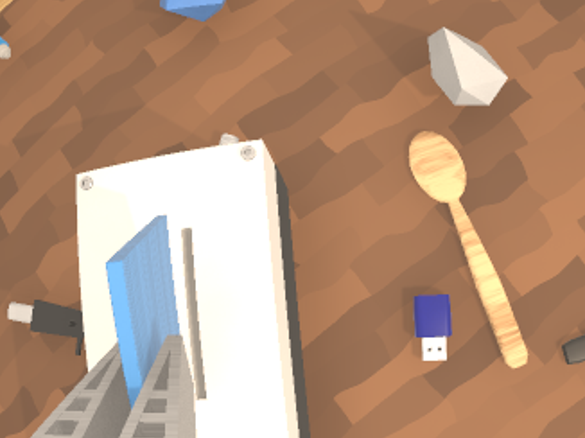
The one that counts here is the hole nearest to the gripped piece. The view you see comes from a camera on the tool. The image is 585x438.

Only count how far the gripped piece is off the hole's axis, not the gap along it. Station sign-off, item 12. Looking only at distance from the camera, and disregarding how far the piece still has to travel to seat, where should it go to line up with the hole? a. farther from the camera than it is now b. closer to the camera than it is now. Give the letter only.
b
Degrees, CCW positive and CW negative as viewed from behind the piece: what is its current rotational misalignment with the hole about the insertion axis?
-2°
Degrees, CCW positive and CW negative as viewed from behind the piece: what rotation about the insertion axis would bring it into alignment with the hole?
2°
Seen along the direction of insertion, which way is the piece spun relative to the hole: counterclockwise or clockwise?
It's spun clockwise.
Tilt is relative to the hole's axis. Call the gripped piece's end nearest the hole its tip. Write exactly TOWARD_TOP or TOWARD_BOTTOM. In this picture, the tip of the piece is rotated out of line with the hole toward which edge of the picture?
TOWARD_TOP
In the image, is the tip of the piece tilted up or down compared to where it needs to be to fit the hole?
up
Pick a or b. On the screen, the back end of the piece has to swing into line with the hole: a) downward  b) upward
b
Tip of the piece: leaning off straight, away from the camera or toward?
Away
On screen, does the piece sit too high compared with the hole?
Yes
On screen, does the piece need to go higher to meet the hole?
No
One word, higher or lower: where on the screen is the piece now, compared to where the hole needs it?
higher
